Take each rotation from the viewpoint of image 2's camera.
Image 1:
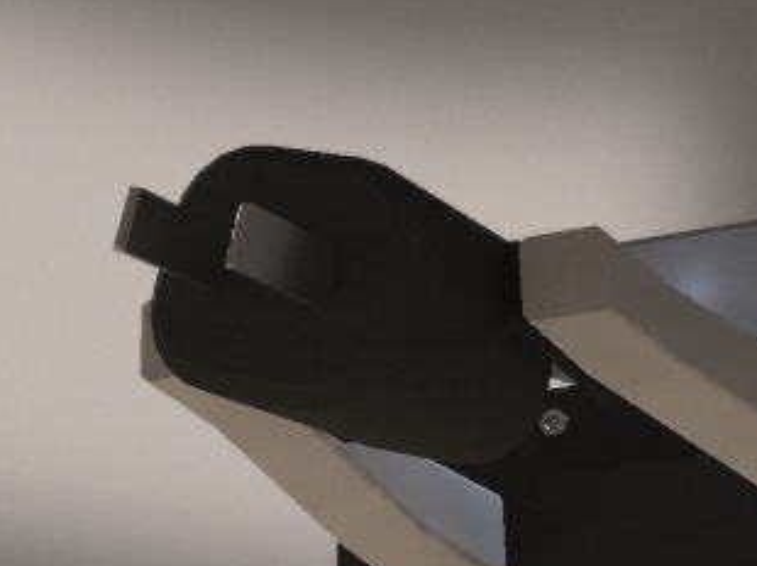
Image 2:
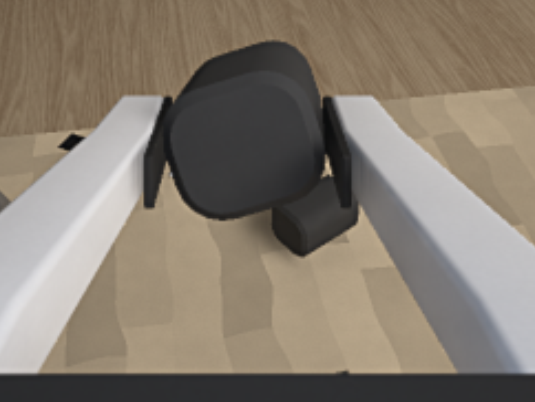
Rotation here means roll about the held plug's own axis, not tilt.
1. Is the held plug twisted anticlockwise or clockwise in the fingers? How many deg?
18° anticlockwise
